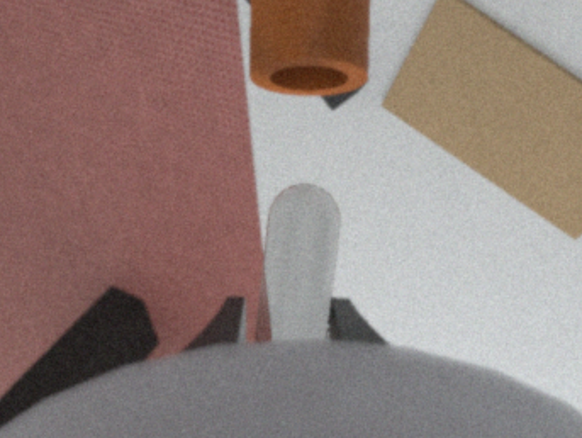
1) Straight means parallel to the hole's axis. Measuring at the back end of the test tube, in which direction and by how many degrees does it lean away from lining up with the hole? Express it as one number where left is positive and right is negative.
+6°

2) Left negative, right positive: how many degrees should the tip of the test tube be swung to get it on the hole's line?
-6°
